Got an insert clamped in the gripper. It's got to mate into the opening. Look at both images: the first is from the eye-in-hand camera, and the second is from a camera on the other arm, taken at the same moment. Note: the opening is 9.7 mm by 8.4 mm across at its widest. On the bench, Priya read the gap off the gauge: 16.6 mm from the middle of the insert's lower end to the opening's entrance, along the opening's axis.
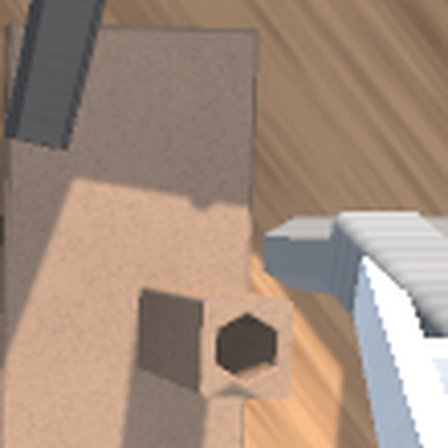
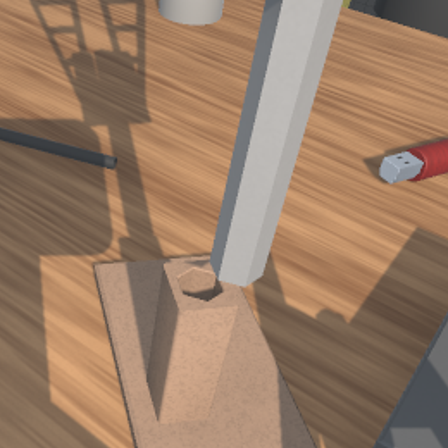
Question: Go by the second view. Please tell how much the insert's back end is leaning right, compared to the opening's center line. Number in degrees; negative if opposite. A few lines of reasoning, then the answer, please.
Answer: Tip at (235, 268)
30 mm back along its center line: (275, 109)
If it were straight, that would be at (275, 109)
The difference has a component of 0.0 px right
At about 7.34 px/mm, that's 0.0 / 7.34 = 0.0 mm
Its back end leans asin(0.0 / 30) = 0° that way
So: 0
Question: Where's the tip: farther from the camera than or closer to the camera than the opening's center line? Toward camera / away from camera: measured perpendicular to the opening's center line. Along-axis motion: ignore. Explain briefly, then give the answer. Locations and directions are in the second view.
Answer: The second view: tip at (235, 268), opening at (200, 283)
The first view: tip at (293, 253), opening at (246, 348)
Let g be the gap along the axis, d the offset away from the second view's camera, and s the offset to the right in the second view
s ≈ 5.6 mm
In the second view it looks 3.7 mm out along the axis: 0.74 g + 0.68 d - 0.02 s = 3.7
In the first view it looks -13.3 mm across the axis (down is positive): 0.98 d - 0.19 s = -13.3
Solving: g = 16.6 mm, d = -12.5 mm
So: closer
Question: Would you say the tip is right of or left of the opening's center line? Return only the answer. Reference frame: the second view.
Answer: right
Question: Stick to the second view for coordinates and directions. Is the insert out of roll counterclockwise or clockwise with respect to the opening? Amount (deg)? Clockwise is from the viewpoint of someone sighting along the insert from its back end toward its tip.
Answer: counterclockwise, 1°
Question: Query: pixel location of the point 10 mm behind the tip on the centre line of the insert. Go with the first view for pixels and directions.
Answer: (321, 256)
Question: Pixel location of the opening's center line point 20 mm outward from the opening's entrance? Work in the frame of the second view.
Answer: (217, 204)
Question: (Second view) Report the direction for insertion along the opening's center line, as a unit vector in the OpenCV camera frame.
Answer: [-0.05, 0.75, 0.66]
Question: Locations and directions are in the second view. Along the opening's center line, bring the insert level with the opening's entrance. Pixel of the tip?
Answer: (219, 333)
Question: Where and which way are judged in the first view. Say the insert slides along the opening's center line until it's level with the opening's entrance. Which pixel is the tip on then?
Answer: (253, 250)
